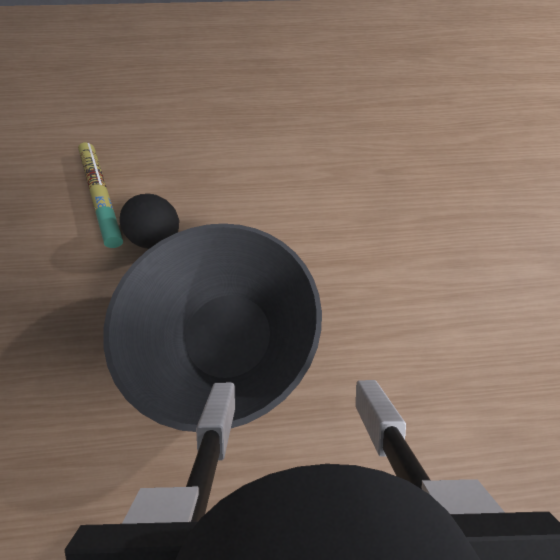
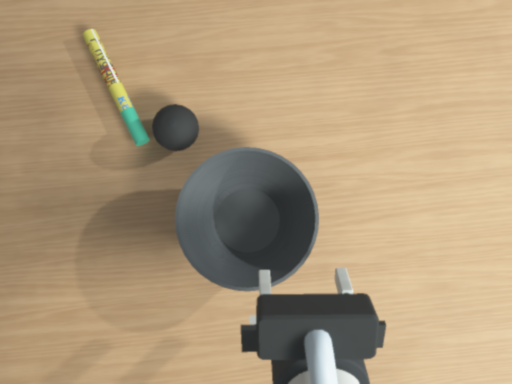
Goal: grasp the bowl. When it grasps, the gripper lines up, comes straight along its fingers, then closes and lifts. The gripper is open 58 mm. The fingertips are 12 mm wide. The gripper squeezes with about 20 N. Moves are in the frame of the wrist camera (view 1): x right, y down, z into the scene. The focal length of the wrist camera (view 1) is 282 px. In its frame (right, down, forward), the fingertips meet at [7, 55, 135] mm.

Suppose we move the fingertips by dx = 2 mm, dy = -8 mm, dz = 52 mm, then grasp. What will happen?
It swings in the fingers, since they grip too far from its center of mass.

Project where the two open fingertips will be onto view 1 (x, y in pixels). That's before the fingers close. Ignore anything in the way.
[250, 351] and [338, 350]

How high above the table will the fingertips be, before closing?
48 mm

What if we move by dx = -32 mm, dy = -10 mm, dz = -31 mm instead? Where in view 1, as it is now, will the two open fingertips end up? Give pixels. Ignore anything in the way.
[135, 403] and [292, 400]

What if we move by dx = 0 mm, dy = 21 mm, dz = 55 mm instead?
[247, 393] and [333, 392]

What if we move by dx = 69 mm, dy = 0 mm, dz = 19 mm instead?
[366, 382] and [471, 380]

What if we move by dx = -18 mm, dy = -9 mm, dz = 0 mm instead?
[197, 377] and [318, 375]
